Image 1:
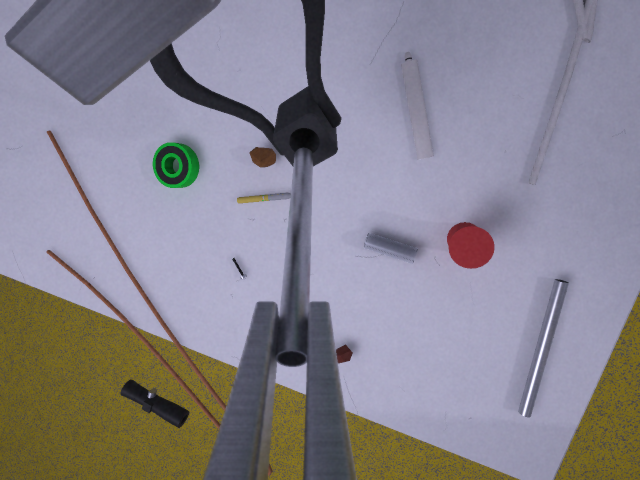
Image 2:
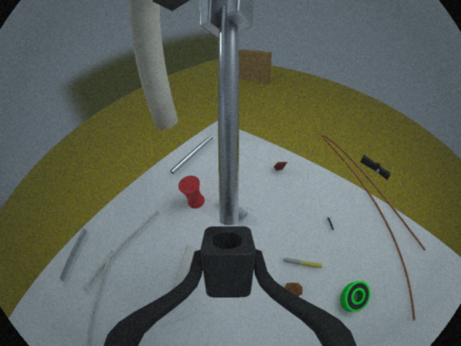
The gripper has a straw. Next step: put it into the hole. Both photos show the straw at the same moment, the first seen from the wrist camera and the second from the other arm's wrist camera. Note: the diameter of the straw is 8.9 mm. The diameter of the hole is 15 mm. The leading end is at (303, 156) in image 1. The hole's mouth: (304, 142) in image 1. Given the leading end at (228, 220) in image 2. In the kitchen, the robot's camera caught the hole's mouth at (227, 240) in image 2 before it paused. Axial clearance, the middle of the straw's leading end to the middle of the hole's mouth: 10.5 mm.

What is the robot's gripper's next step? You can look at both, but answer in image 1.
It's lined up and straight, so slide it straight in.
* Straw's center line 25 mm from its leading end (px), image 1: (302, 186)
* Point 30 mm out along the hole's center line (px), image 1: (302, 176)
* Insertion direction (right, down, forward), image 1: [0.00, -0.69, 0.73]
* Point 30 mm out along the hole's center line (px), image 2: (226, 182)
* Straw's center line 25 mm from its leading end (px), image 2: (228, 169)
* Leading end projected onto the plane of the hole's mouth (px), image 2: (228, 238)
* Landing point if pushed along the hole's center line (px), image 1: (304, 145)
